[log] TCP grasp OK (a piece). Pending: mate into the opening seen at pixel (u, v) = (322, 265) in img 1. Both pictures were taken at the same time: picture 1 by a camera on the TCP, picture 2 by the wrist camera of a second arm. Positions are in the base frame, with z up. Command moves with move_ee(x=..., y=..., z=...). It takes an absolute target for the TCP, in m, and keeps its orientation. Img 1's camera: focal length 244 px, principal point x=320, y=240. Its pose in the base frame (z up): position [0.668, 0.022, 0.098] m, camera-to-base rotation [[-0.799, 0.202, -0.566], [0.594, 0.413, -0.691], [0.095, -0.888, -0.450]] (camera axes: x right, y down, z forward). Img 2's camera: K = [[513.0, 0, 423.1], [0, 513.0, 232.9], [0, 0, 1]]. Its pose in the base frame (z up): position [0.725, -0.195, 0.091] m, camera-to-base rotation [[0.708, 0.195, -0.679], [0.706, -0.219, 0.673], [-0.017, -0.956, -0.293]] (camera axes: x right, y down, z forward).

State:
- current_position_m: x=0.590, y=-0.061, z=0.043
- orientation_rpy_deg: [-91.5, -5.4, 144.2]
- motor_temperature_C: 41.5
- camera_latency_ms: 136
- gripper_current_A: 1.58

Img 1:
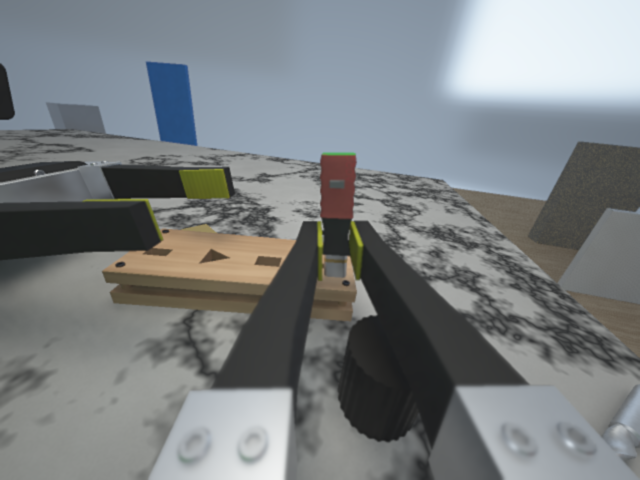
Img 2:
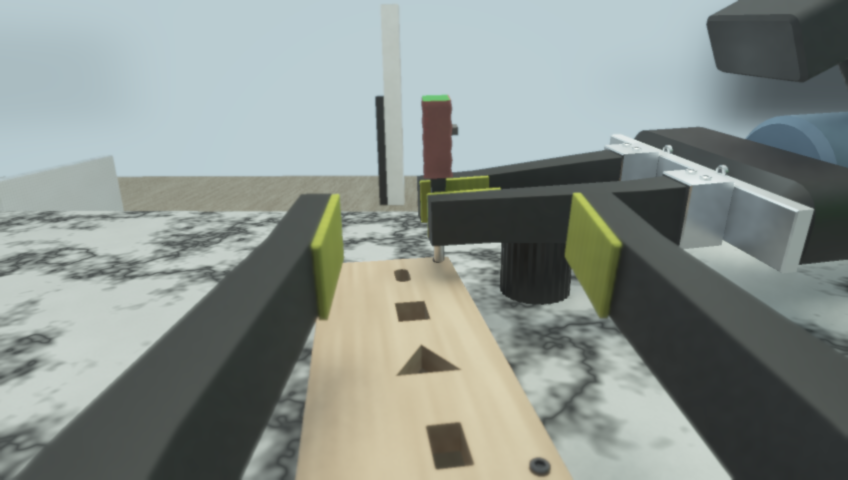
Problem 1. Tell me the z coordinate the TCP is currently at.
0.043

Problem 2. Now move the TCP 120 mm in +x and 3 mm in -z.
move_ee(x=0.710, y=-0.061, z=0.040)
